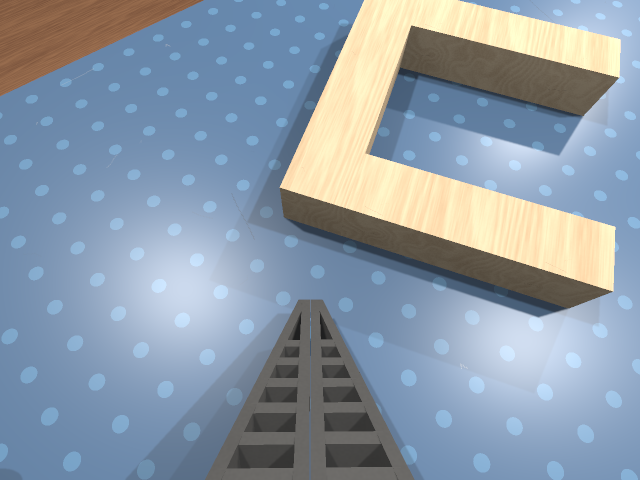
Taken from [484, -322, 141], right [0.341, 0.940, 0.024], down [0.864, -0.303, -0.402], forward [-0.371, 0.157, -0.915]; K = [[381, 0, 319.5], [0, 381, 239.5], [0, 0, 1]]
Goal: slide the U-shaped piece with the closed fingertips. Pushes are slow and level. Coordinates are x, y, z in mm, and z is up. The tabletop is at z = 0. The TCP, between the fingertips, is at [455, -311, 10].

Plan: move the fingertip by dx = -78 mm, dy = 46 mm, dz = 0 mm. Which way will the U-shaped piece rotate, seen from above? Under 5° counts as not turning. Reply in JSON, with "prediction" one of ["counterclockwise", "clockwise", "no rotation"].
{"prediction": "clockwise"}

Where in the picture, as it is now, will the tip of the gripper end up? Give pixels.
[350, 110]

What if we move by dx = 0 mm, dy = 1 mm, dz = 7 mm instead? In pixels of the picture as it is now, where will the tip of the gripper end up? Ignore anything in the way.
[314, 303]

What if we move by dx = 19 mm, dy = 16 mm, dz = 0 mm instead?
[373, 347]

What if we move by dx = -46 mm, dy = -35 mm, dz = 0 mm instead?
[182, 225]
